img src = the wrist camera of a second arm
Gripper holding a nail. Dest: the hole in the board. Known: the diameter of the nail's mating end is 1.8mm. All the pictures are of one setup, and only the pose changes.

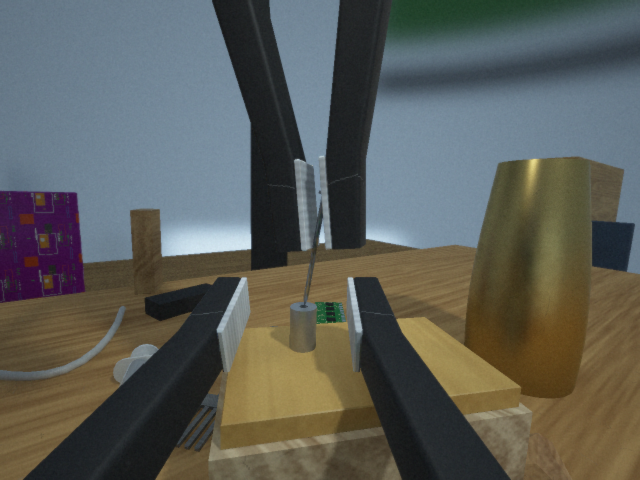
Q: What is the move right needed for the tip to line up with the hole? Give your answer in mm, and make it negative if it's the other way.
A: -0.4

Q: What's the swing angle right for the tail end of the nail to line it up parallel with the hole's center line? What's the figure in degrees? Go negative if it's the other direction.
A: -8

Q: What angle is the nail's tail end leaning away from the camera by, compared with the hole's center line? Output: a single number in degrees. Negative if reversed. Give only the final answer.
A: -6

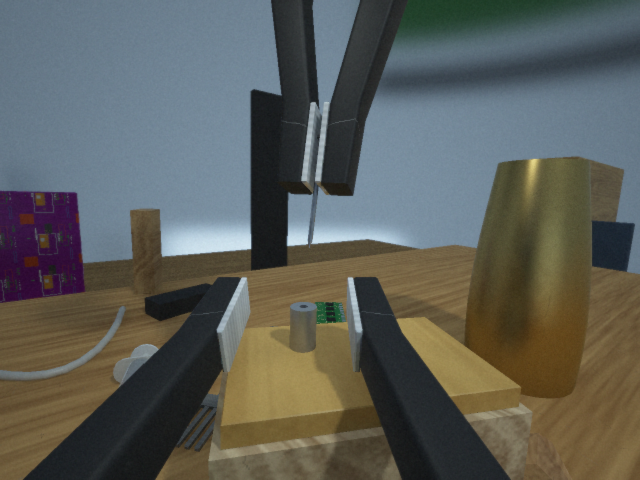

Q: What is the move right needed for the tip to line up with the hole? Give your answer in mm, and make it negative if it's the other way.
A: -1.6

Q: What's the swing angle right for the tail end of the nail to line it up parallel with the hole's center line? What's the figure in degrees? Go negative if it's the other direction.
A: -5

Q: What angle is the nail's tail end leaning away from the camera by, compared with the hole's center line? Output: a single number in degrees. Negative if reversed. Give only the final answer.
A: 16

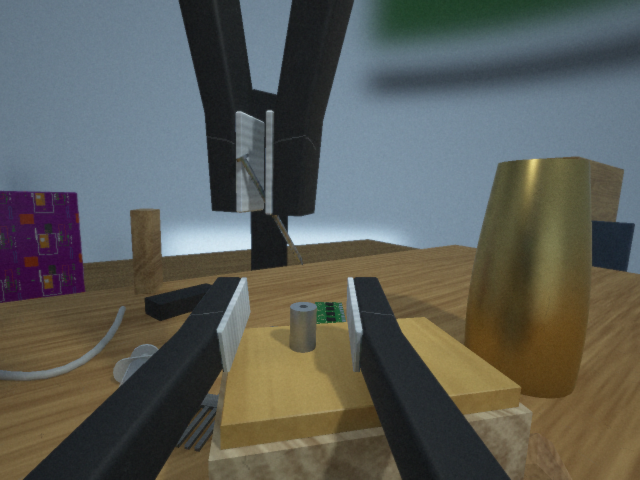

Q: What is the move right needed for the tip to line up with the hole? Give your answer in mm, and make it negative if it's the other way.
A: 0.5

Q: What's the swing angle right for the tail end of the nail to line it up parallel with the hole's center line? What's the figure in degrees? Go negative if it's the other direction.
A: 27

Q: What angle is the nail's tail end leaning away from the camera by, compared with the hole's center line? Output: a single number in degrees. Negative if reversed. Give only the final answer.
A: -18

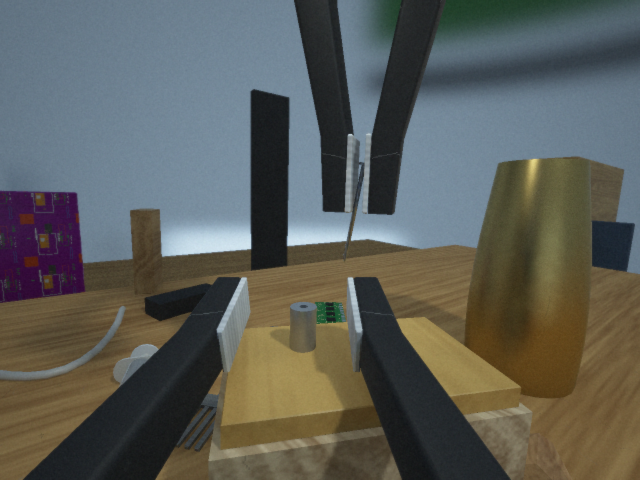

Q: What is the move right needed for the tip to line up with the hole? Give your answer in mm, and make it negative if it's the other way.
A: -15.4

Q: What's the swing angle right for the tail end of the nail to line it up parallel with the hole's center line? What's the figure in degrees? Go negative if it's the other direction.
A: -9

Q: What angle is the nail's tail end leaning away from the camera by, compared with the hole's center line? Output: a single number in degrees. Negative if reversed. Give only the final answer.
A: -3

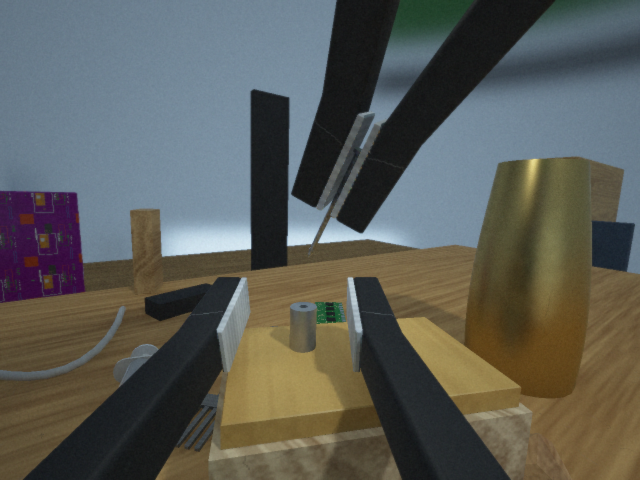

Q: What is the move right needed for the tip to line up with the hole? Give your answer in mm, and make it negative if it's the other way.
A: -1.3

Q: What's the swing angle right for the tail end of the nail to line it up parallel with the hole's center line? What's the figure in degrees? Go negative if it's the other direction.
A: -20

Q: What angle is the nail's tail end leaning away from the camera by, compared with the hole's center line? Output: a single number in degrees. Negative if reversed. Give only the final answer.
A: -25

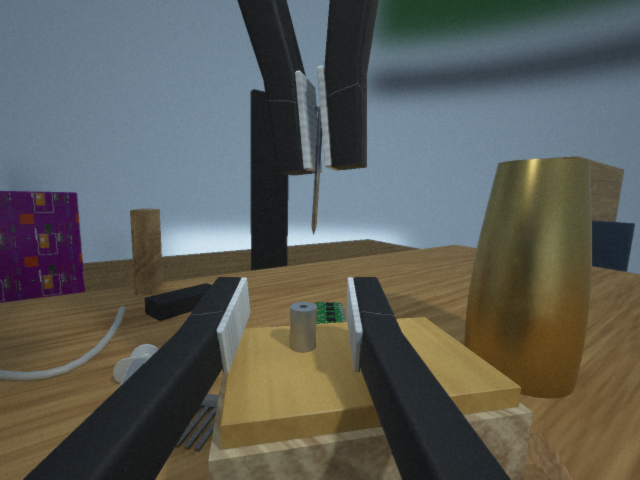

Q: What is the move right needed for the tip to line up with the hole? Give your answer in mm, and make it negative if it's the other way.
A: -2.9

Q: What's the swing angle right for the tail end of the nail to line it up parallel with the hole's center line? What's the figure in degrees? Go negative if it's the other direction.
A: -2

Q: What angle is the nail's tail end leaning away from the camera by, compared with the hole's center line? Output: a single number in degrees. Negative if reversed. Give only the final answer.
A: -1

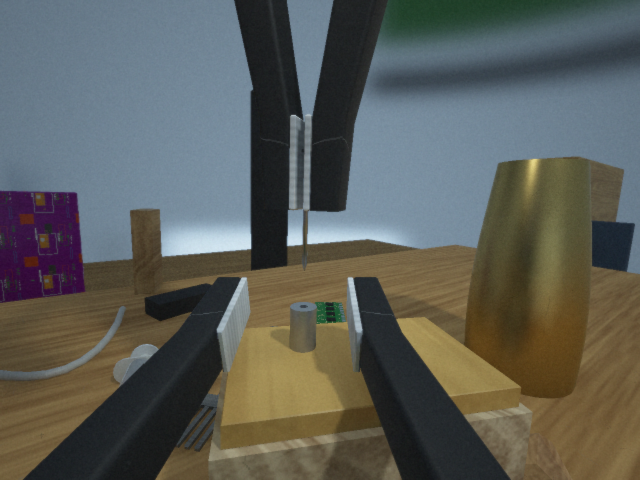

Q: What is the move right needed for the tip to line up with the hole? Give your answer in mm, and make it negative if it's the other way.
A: 0.0

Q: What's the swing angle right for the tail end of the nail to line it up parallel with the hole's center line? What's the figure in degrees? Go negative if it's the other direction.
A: 0

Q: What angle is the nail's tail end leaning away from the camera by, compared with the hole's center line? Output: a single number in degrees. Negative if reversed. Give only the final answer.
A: 0

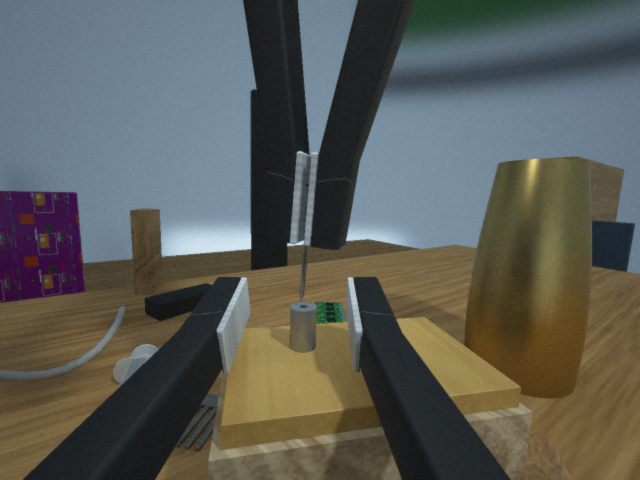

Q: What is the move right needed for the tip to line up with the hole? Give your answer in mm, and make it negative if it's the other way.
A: 0.9

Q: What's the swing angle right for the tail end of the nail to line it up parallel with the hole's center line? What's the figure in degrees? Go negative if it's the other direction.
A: -4

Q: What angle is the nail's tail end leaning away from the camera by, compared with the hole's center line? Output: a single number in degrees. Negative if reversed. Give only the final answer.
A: -1
